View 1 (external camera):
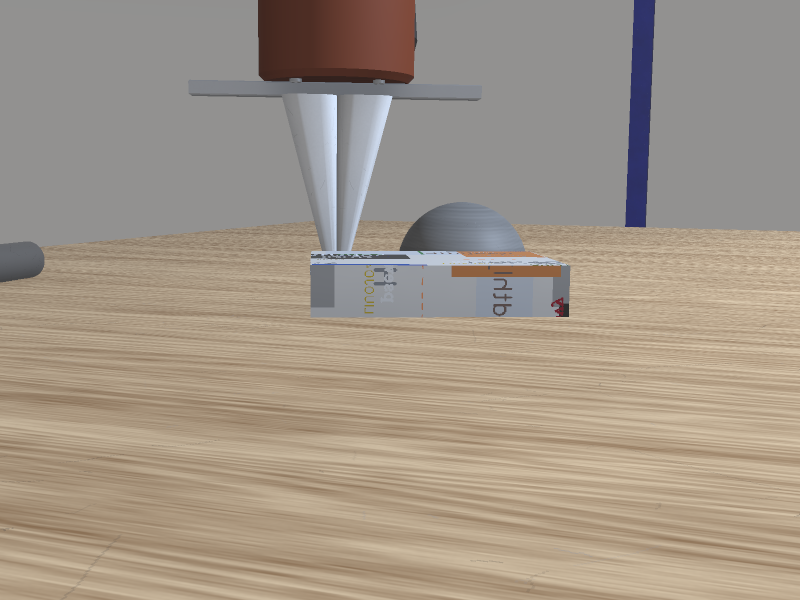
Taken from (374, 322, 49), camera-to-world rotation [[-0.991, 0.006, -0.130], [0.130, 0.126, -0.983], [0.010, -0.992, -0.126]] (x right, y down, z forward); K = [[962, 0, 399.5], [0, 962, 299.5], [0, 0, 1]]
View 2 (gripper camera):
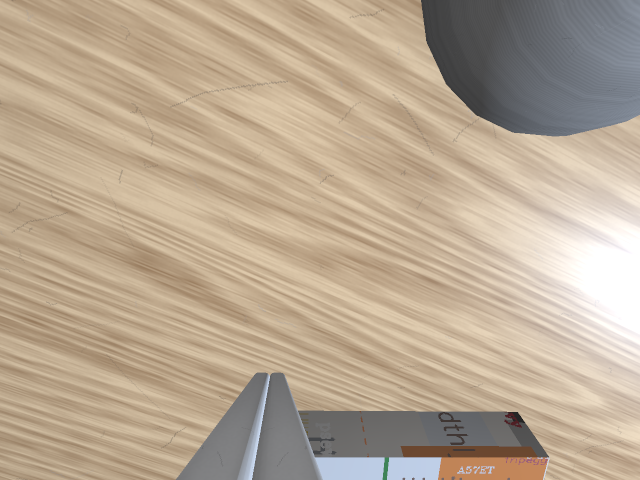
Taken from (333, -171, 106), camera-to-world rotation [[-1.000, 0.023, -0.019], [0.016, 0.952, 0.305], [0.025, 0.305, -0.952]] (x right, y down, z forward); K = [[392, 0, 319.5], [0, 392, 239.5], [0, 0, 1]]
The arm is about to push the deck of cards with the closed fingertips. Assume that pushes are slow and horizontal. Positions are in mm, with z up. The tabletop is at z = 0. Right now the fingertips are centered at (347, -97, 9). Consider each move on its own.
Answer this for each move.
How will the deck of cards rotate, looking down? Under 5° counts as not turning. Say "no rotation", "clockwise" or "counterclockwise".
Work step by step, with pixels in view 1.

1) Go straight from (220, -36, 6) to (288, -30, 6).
Center of mass: (430, 281)
Path: (668, 292) to (502, 294)
Looking along the push, its line passes 17 mm left of the center of mass.
Pushing on the left turns it clockwise.
Answer: clockwise

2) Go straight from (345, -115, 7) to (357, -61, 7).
Center of mass: (430, 281)
Path: (336, 269) to (315, 282)
Looking along the push, its line passes 46 mm right of the center of mass.
Pushing on the right turns it counterclockwise.
Answer: counterclockwise
